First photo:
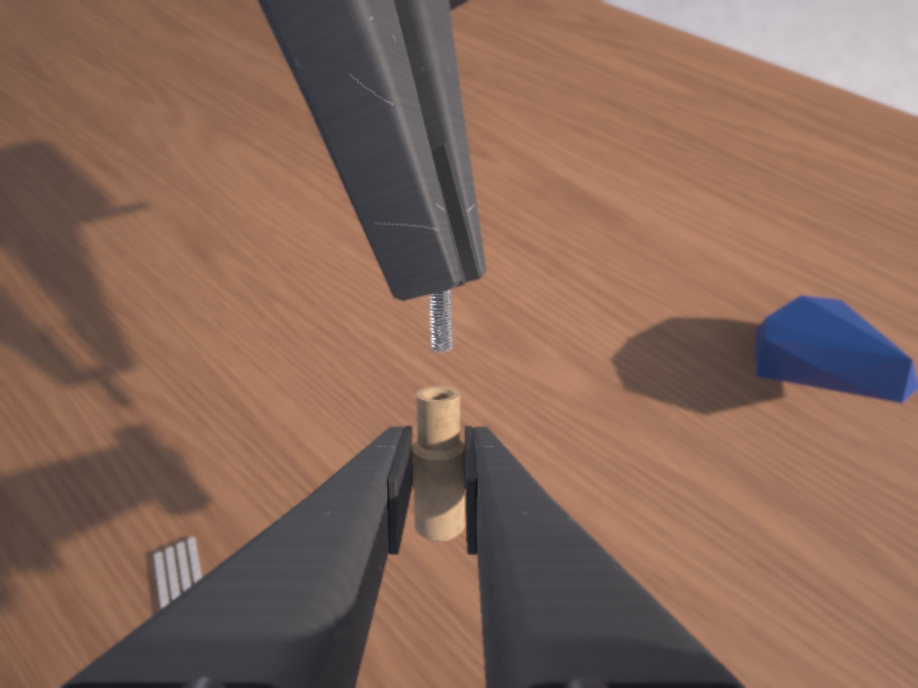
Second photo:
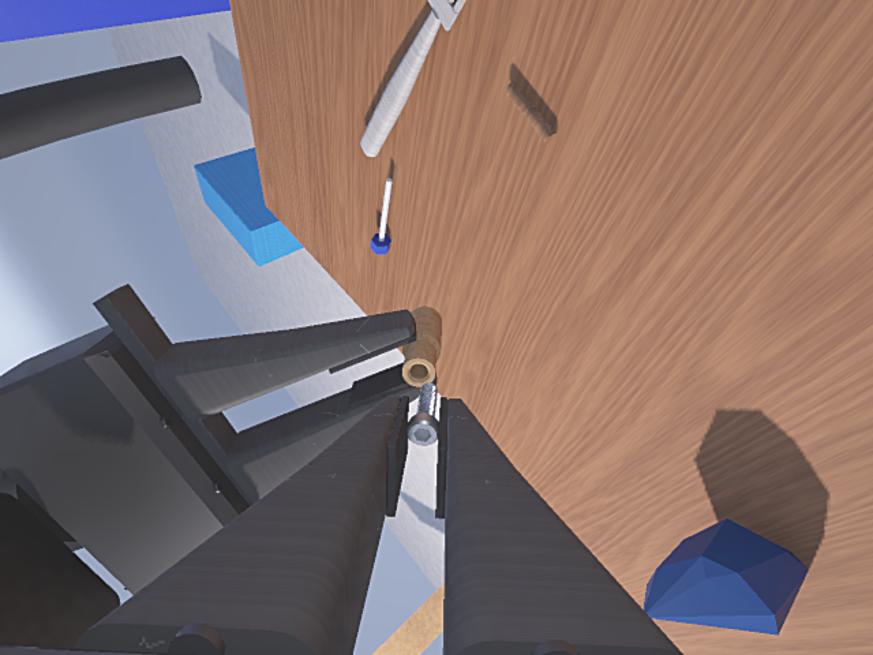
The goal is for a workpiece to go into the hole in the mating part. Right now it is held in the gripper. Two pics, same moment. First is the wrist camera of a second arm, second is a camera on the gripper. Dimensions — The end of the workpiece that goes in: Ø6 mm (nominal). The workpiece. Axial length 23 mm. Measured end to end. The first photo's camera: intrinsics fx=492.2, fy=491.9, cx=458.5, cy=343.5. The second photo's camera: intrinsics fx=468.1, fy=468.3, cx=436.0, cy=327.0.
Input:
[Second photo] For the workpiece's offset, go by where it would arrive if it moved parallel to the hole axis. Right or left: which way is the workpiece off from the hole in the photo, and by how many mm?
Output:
Right, 4.2 mm
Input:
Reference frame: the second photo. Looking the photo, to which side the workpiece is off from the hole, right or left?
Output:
Right
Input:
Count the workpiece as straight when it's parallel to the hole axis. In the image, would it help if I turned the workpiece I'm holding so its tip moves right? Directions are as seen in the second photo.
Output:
No
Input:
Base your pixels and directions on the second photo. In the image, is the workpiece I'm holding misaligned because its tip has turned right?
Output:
Yes
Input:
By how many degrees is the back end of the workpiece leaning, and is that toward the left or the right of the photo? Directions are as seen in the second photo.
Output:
2.1°, toward the left.
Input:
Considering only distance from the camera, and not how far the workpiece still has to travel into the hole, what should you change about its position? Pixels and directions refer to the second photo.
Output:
Move it farther from the camera
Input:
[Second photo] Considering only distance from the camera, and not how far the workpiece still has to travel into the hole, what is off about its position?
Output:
It is too close to the camera
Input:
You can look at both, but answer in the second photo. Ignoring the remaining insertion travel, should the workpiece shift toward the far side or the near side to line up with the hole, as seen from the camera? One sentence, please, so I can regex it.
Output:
It should shift toward the far side.
